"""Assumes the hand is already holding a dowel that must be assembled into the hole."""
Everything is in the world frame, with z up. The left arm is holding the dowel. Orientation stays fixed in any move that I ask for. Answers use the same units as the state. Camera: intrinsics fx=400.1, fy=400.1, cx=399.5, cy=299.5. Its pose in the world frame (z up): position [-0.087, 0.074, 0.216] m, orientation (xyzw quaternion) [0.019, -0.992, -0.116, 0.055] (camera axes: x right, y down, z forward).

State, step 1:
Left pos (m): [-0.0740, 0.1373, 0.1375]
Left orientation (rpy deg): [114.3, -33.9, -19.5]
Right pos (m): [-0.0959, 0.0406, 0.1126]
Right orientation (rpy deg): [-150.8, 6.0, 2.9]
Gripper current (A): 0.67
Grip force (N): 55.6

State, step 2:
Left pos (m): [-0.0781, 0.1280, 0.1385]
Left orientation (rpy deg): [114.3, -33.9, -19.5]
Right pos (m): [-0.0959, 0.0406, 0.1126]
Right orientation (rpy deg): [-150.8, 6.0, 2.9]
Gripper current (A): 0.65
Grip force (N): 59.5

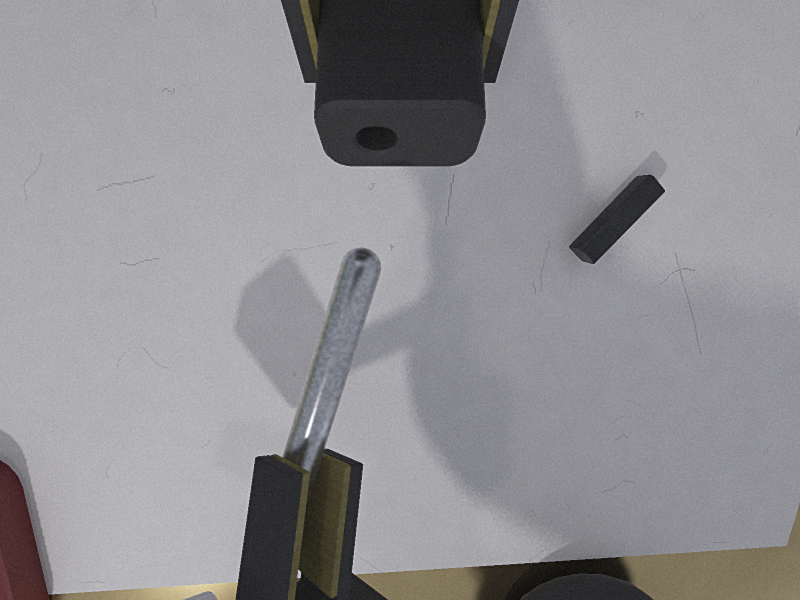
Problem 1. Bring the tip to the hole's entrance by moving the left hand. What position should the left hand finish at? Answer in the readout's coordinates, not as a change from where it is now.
[-0.0796, 0.1064, 0.1321]
